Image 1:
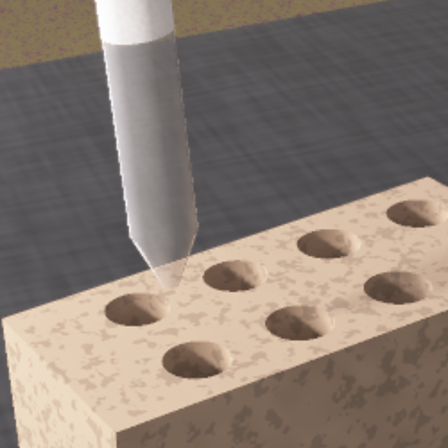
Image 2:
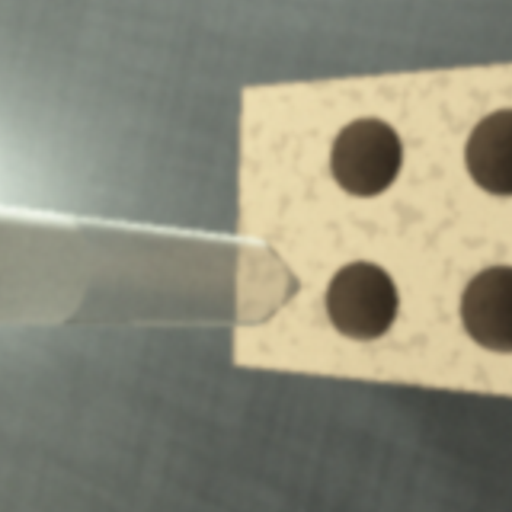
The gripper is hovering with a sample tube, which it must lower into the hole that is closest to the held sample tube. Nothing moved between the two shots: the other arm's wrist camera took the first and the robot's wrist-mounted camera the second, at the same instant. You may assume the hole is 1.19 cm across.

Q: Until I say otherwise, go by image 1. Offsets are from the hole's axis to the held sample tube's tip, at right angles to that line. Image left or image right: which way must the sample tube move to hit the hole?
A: Image right

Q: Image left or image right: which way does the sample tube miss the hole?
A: Image left

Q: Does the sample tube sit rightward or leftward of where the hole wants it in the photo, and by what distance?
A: Leftward, 3.4 mm

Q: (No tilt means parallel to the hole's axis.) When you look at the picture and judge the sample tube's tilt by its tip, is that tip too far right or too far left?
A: The tip is too far right.
